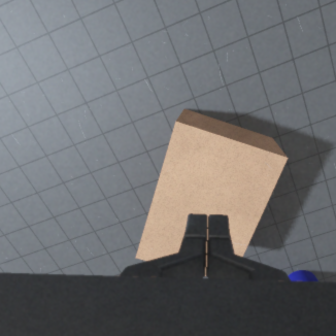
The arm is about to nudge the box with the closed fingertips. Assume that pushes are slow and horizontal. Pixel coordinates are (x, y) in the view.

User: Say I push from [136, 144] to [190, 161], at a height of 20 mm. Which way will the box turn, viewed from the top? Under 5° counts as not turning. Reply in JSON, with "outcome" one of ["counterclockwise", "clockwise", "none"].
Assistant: {"outcome": "clockwise"}

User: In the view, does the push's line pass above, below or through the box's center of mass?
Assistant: Above it

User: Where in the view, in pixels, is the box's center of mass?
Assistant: [207, 194]

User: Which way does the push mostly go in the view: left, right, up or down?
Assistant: right
